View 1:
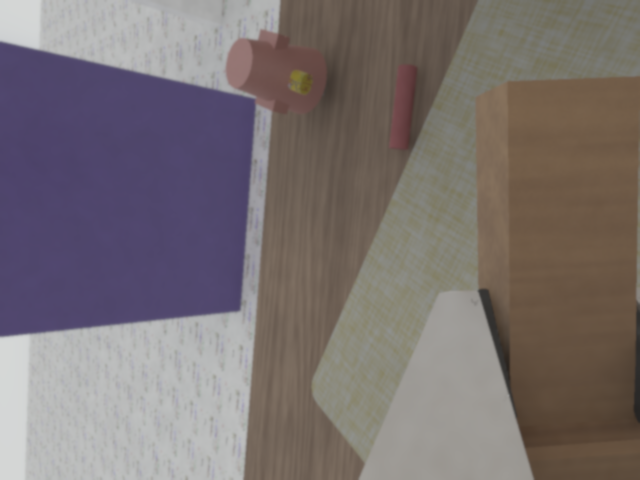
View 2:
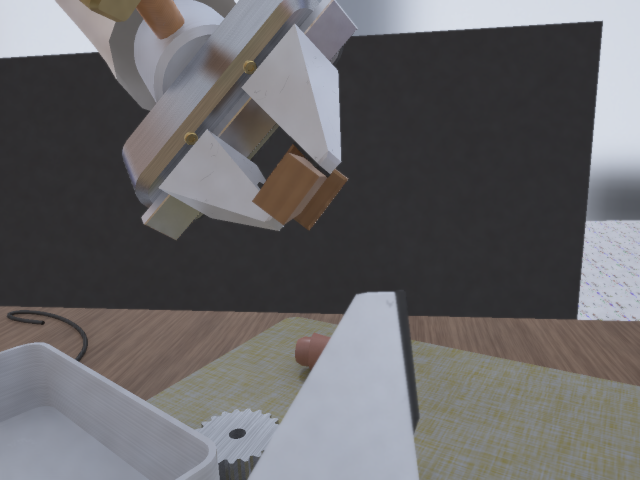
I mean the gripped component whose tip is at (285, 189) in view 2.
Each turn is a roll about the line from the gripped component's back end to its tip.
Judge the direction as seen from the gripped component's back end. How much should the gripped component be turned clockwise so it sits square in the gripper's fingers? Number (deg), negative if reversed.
-5

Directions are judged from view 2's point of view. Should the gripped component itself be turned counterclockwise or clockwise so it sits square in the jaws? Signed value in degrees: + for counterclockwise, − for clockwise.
-5

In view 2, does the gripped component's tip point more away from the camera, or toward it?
Toward

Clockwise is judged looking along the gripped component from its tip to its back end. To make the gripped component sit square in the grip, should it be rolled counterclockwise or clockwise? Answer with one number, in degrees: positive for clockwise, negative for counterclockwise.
5

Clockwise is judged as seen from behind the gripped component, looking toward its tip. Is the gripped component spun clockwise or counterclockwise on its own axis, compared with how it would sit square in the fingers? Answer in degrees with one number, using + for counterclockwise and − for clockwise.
-5
